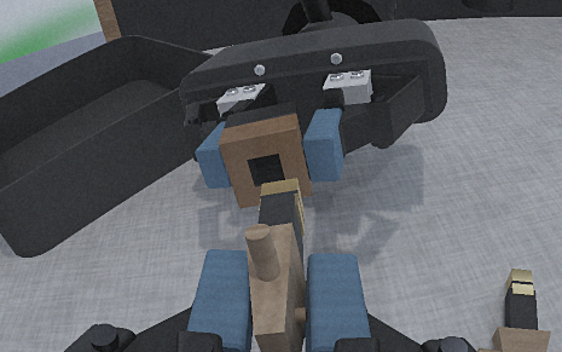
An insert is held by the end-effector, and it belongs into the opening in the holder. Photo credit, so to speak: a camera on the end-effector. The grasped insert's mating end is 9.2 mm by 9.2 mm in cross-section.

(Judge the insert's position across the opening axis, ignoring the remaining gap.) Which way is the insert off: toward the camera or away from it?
Toward the camera, 1 mm.

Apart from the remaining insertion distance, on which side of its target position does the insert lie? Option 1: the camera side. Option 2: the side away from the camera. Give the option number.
1

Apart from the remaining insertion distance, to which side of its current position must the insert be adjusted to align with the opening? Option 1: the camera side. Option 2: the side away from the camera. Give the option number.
2

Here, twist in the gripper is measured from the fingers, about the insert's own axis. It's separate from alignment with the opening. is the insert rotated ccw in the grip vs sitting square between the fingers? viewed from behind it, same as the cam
yes

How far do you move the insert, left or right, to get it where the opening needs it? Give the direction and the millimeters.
5 mm left
